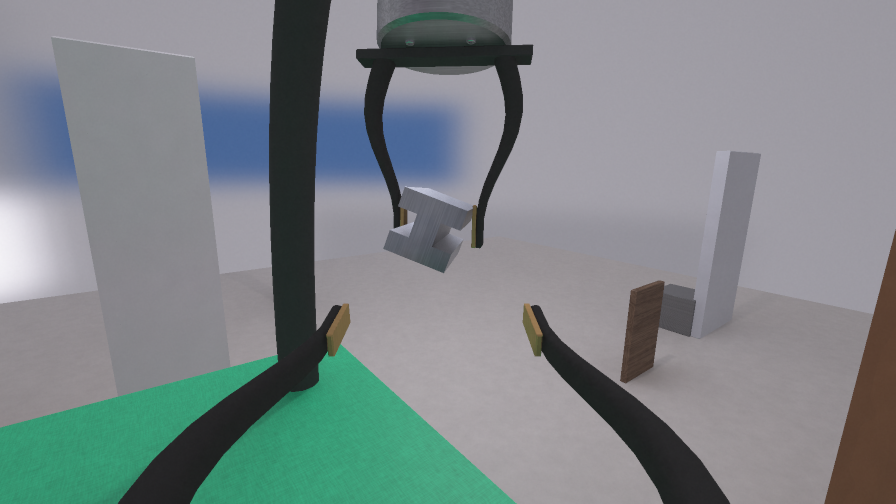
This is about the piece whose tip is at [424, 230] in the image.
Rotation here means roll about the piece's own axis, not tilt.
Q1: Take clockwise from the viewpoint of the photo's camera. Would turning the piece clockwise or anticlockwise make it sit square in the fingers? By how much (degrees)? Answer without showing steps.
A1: 20° anticlockwise
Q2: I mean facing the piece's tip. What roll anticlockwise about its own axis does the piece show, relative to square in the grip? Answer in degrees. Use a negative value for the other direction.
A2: -20
